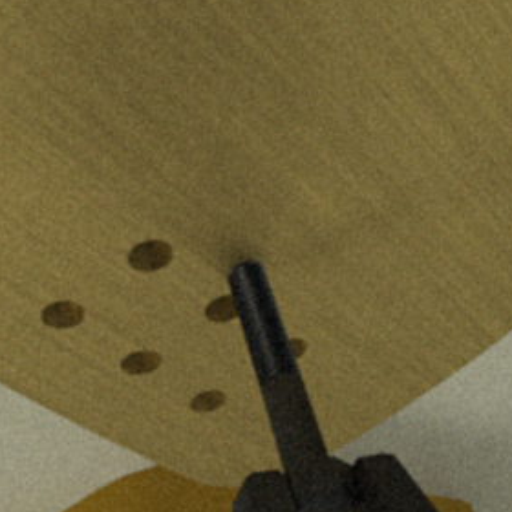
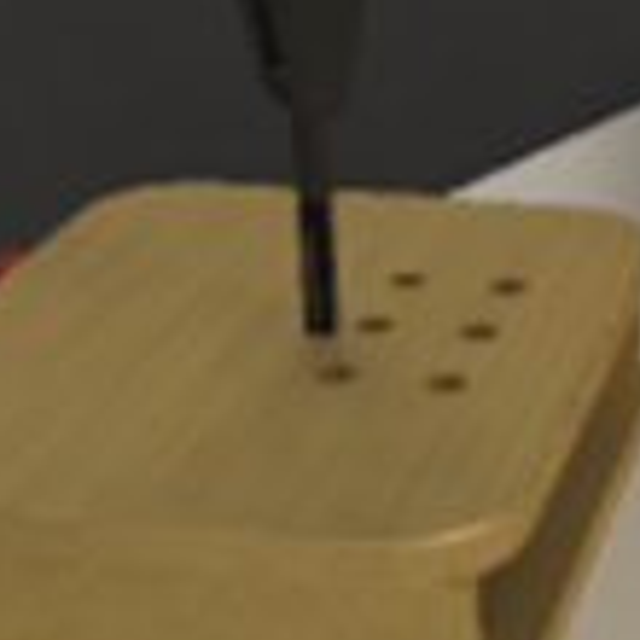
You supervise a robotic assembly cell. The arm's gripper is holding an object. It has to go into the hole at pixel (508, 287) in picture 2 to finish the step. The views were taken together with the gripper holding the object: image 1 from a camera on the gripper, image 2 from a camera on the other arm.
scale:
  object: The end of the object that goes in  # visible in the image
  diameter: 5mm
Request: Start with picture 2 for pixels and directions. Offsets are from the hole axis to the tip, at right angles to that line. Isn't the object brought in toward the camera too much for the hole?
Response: Yes

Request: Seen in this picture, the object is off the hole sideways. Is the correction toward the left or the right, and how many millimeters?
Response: Toward the right, 24.9 mm

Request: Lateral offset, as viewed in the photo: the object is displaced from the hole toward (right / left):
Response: Left

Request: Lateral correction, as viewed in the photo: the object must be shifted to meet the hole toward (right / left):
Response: Right
